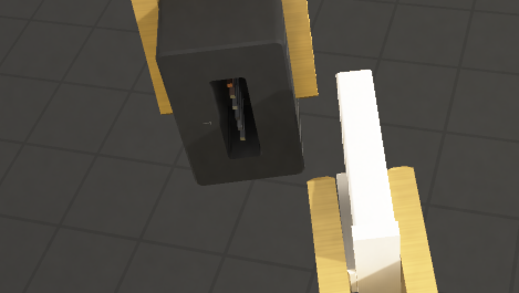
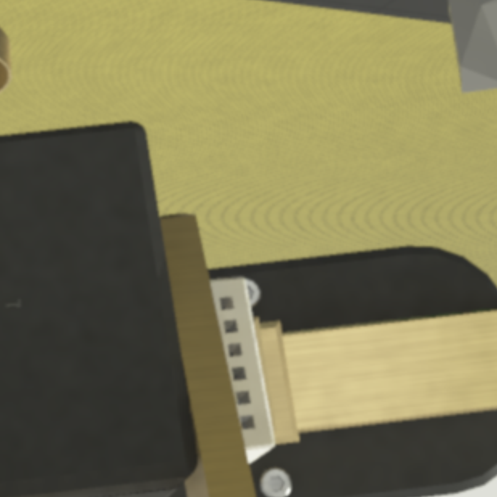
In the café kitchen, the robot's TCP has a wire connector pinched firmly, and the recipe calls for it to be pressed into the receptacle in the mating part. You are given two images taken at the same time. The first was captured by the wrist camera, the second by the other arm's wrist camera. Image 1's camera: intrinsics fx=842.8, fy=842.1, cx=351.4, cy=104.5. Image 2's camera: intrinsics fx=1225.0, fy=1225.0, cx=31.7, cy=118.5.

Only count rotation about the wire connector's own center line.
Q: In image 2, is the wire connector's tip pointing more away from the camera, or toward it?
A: Toward
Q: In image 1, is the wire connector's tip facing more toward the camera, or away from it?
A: Away
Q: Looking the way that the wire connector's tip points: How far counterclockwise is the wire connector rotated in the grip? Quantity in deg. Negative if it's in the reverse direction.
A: 0
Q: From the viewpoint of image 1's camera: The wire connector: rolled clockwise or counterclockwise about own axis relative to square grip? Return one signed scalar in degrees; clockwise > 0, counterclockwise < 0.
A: 0
